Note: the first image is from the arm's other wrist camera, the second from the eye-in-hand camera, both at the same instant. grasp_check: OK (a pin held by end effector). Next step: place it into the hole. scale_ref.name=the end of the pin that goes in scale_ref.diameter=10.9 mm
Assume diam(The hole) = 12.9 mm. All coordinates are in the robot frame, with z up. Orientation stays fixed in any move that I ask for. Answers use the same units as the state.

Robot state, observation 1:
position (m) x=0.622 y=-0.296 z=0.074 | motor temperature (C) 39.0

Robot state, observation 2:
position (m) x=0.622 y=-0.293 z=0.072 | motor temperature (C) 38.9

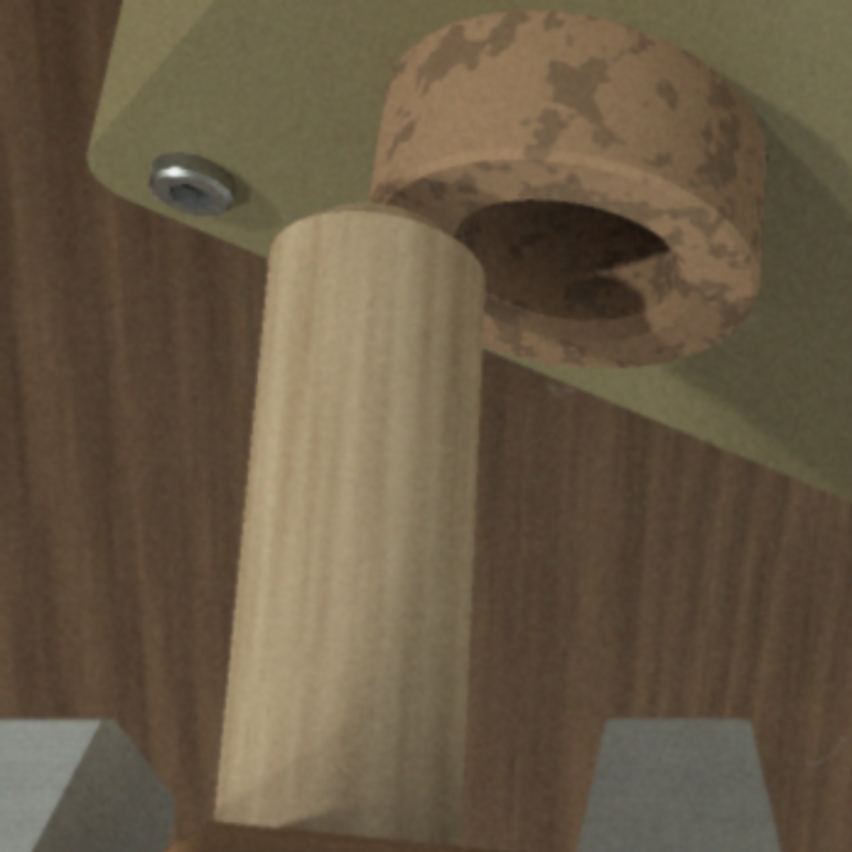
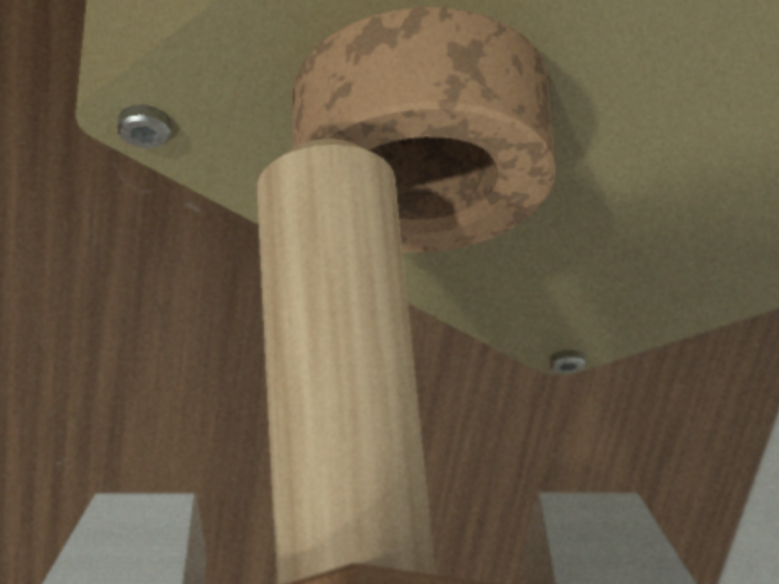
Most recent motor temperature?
38.9 C
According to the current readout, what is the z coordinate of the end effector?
0.072 m
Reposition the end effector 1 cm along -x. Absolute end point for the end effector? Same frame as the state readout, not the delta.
x=0.612 y=-0.293 z=0.072
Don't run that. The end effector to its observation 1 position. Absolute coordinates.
x=0.622 y=-0.296 z=0.074
